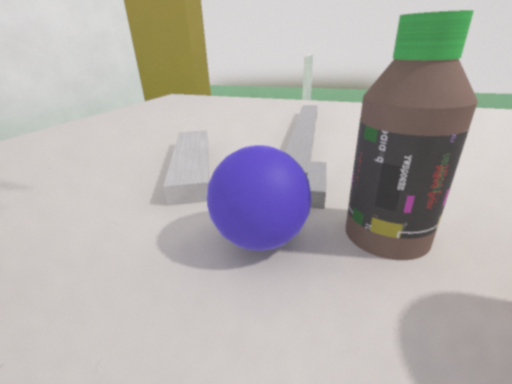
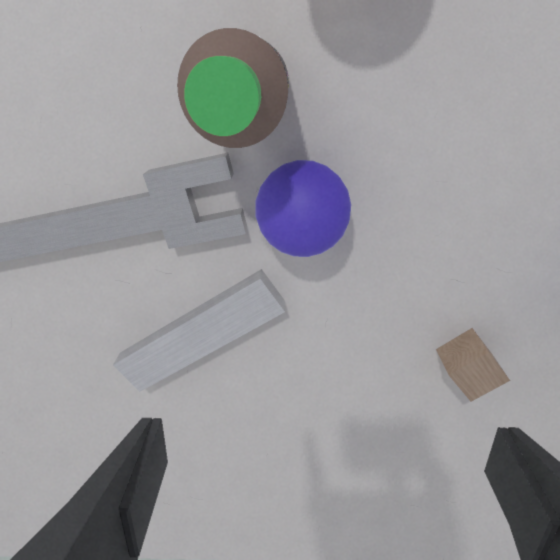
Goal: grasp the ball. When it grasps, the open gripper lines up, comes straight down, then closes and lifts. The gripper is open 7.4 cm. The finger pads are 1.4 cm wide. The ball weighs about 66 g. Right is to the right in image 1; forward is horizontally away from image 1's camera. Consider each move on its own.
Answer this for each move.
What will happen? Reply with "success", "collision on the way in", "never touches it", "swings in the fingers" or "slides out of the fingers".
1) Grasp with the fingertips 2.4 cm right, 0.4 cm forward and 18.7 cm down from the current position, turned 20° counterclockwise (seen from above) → slides out of the fingers
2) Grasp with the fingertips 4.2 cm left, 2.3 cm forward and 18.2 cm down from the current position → never touches it
